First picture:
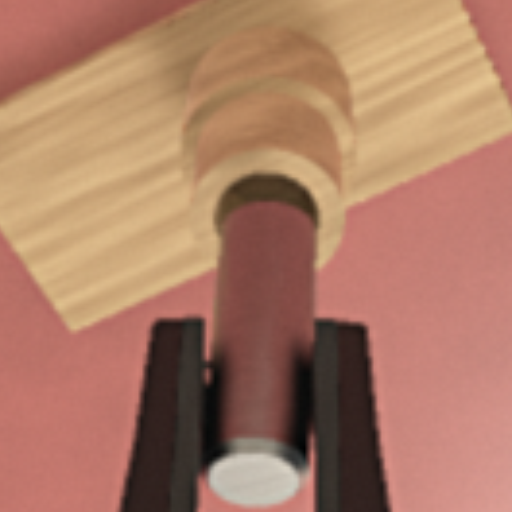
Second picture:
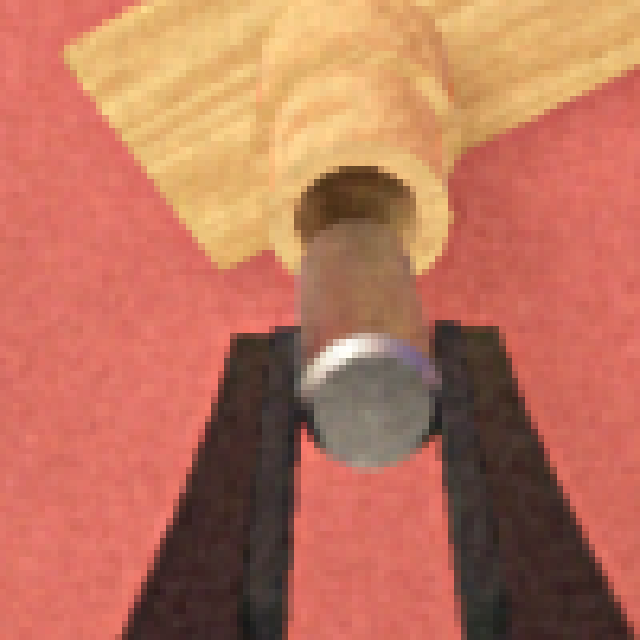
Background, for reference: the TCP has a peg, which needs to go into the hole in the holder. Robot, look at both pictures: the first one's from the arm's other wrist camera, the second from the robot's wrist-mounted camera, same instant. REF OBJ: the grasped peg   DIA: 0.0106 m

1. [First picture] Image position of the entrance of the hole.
(266, 219)
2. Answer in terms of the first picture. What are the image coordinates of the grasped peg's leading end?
(269, 229)
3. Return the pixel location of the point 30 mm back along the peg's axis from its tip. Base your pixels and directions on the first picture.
(255, 451)
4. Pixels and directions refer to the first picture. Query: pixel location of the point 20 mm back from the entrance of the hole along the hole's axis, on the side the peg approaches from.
(264, 312)
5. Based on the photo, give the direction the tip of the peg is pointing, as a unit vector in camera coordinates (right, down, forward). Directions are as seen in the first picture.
[0.03, -0.72, 0.69]
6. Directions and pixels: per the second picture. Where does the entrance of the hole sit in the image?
(357, 220)
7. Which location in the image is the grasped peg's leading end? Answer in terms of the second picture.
(355, 272)
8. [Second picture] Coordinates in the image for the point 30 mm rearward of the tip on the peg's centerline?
(370, 392)
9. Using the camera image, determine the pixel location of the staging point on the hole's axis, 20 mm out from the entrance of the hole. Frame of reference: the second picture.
(360, 345)
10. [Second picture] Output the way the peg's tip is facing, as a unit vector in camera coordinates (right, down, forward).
[-0.04, -0.23, 0.97]
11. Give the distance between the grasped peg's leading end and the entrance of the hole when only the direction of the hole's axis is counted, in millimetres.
6.0 mm
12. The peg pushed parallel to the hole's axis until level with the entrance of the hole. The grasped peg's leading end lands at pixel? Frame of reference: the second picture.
(354, 237)
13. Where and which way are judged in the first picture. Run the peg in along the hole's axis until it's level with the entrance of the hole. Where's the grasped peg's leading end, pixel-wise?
(269, 204)
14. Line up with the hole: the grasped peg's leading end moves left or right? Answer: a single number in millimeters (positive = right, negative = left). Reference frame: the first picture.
-0.3
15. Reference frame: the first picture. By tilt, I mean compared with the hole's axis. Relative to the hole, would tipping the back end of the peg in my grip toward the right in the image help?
Yes
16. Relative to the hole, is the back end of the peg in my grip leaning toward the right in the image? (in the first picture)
No
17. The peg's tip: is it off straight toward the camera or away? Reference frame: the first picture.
Toward, by 17°.
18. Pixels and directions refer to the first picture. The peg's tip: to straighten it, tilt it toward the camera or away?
Away, by 17°.
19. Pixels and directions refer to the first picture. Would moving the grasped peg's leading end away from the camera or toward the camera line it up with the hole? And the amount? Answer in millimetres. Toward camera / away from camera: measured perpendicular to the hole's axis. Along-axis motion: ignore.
Away, 2.0 mm
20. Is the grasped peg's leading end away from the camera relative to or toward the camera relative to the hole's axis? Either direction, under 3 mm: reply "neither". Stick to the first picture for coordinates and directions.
neither
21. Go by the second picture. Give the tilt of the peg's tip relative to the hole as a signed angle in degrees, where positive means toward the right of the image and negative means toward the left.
-2°
